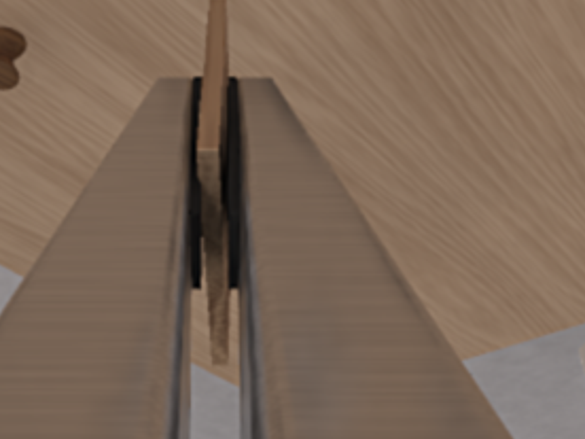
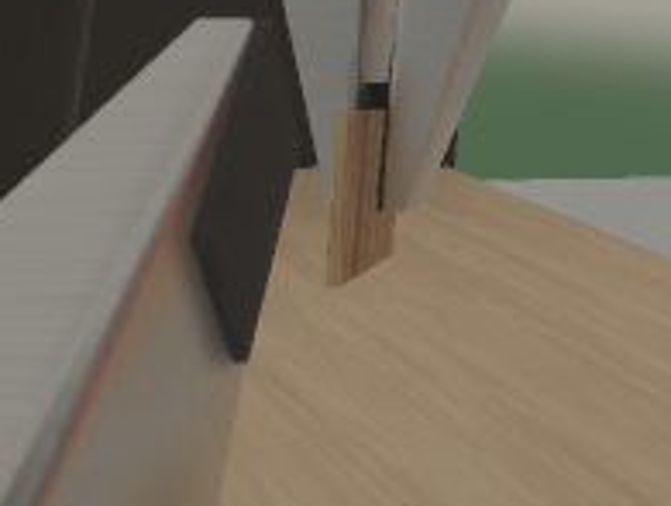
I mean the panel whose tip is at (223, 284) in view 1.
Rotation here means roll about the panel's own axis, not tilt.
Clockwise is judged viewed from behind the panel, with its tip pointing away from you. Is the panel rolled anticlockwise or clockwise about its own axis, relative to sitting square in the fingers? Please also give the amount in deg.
Clockwise, 2°
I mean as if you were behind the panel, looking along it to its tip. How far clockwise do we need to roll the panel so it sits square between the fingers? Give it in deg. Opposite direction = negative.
-2
